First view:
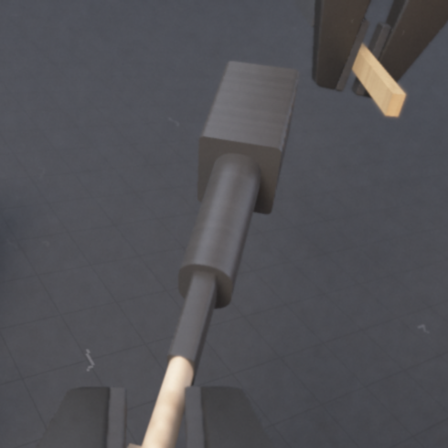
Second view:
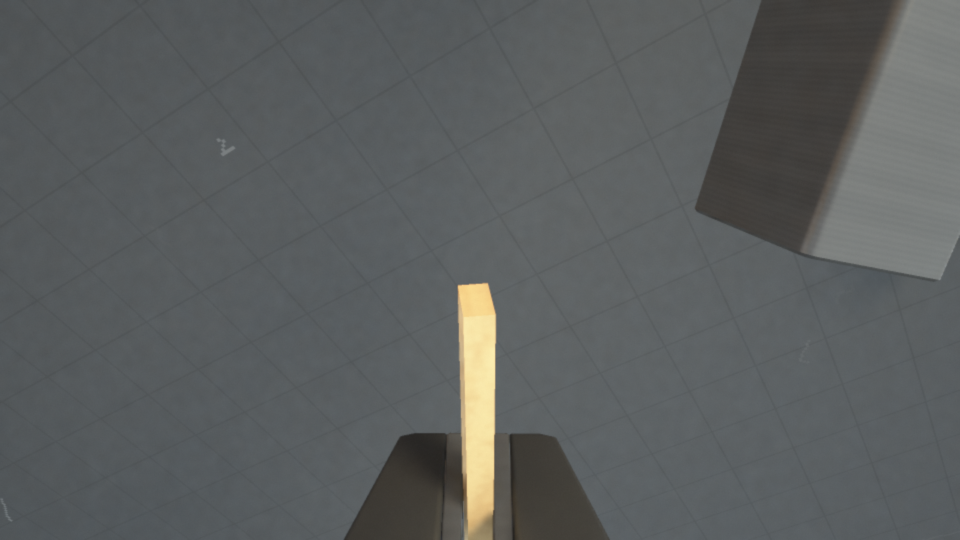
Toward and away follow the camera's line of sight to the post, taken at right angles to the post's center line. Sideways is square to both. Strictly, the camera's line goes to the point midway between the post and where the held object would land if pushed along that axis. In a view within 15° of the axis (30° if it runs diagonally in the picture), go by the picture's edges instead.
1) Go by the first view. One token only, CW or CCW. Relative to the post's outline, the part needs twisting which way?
CW
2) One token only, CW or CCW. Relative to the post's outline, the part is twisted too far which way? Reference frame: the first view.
CCW
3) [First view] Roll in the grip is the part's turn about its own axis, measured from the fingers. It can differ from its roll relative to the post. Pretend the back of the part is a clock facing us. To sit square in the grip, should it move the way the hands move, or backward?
It should move the way the hands move, 2°.
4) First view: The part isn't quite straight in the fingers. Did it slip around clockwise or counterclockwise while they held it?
It slipped around counterclockwise, 2 degrees.
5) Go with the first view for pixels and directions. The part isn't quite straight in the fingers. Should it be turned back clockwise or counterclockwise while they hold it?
It should be turned back clockwise, 2 degrees.
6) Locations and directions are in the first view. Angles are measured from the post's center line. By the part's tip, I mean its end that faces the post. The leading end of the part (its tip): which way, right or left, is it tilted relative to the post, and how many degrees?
Right, 21°
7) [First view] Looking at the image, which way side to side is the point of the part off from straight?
Right
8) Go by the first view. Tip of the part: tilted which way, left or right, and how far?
21° to the right
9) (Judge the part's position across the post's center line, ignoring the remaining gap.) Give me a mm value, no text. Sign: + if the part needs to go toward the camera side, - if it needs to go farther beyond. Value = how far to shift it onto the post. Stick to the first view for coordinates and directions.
-20.5
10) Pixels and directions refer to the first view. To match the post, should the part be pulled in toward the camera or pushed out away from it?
Pushed out
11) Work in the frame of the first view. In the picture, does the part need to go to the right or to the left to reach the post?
It needs to go to the right.
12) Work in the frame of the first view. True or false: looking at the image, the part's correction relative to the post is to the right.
True
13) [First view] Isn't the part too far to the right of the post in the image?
No
